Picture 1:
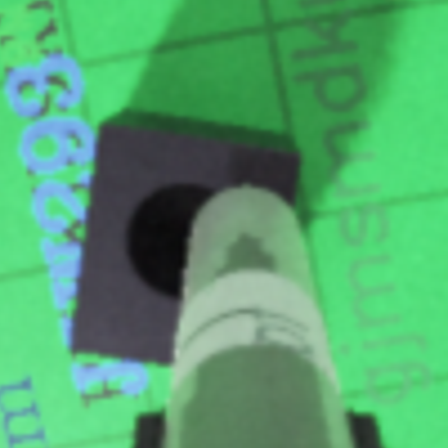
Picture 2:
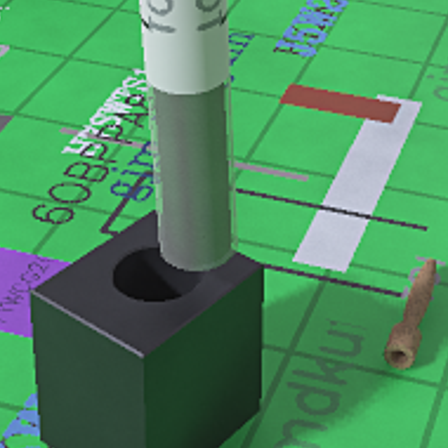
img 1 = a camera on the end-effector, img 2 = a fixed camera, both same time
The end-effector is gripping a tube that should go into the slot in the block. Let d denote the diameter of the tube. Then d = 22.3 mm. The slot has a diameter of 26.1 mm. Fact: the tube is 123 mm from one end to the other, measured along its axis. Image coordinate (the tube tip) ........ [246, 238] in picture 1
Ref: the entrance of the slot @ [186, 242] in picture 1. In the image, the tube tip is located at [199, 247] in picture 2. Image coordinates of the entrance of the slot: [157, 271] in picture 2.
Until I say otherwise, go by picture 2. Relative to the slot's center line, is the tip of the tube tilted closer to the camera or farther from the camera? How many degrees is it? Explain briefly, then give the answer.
If it were straight, the tube would be seen about 53° from end-on
It's seen about 49° from end-on
Its rear end leans 53 - 49 = 4° closer to the camera, so its tip points farther from the camera
So: Farther, 4°
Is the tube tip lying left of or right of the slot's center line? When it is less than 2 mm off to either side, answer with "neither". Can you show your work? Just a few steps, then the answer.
Tip at [199, 247], slot at [157, 271]
Gap along the axis ≈ 11.8 mm
Pushed straight in, it lands at [199, 280]
Its miss has a component of 42.1 px right
Scale that way ≈ 3.43 px/mm
Offset = 42.1 / 3.43 = 12.3 mm
So: Right
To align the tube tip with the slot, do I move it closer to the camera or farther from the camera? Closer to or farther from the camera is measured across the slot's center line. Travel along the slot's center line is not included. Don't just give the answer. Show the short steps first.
Tip at [199, 247], slot at [157, 271]
Gap along the axis ≈ 11.8 mm
Pushed straight in, it lands at [199, 280]
Its miss has a component of 9.6 px closer to the camera
Scale that way ≈ 2.14 px/mm
Offset = 9.6 / 2.14 = 4.5 mm
So: Farther
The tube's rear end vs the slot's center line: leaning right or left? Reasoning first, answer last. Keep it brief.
Tip at [199, 247]
50 mm back along its center line: [190, 105]
If it were straight, that would be at [198, 99]
The difference has a component of 8.9 px left
At about 3.71 px/mm, that's 8.9 / 3.71 = 2.4 mm
Its rear end leans asin(2.4 / 50) = 3° that way, so its tip points right
So: Left
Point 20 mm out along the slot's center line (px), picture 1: [182, 260]
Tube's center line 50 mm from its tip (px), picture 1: [250, 317]
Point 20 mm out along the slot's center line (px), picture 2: [156, 216]
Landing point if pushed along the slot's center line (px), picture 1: [245, 228]
